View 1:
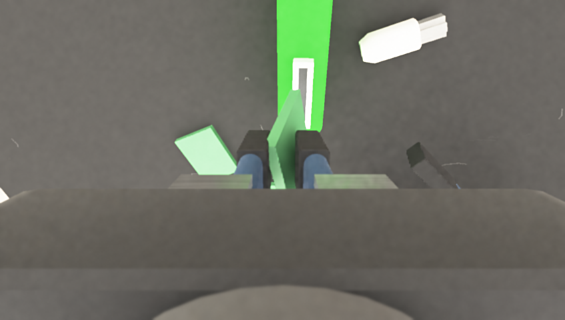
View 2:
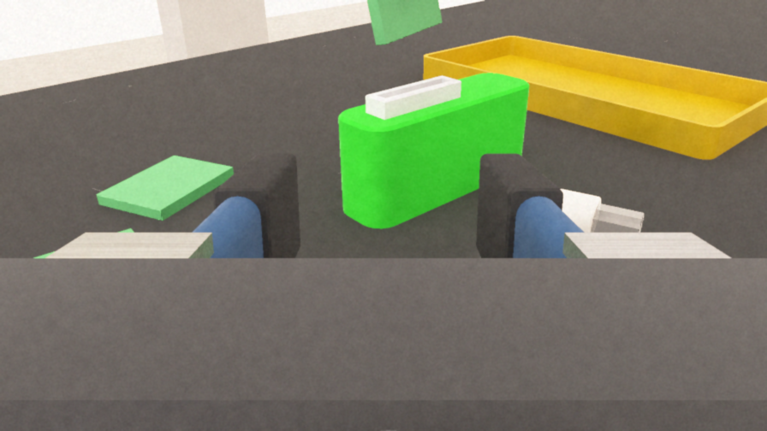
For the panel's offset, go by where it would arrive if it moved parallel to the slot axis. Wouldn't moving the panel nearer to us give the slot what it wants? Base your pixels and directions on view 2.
No
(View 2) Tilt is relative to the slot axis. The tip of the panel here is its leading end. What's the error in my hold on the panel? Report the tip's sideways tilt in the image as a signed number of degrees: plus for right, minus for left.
11.5°
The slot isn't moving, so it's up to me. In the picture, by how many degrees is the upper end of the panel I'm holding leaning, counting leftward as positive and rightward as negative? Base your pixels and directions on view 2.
11.5°
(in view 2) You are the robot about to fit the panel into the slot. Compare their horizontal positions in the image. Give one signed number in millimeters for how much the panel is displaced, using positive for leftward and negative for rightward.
+1.9 mm
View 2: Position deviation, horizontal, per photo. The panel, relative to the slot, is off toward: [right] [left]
Left
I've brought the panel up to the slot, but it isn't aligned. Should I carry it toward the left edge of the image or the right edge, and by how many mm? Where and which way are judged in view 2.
The right edge, 1.9 mm
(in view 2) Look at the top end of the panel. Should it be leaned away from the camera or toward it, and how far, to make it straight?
Toward the camera, 3.8 degrees
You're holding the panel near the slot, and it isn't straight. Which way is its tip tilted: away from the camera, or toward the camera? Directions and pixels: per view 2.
toward
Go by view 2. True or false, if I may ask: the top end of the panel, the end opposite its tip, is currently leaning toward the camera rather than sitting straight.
False
